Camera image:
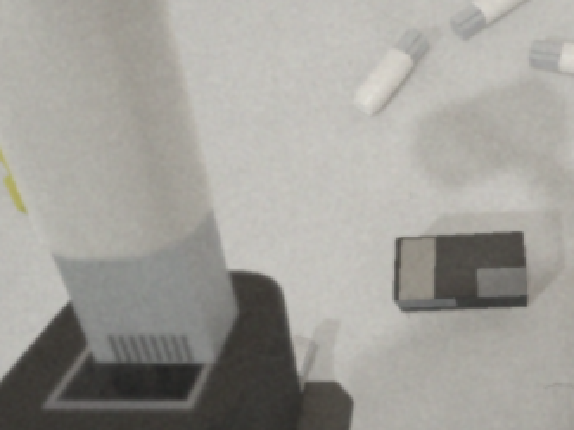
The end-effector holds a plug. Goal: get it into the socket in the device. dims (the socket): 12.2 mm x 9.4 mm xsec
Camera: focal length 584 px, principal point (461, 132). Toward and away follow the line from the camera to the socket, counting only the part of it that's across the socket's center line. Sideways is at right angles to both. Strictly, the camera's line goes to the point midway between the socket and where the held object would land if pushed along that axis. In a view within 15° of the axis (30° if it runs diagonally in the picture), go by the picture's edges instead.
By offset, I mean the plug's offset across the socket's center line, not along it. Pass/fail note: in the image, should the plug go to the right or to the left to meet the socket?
To the left

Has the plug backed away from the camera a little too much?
Yes

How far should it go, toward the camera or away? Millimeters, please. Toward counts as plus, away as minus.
+2 mm
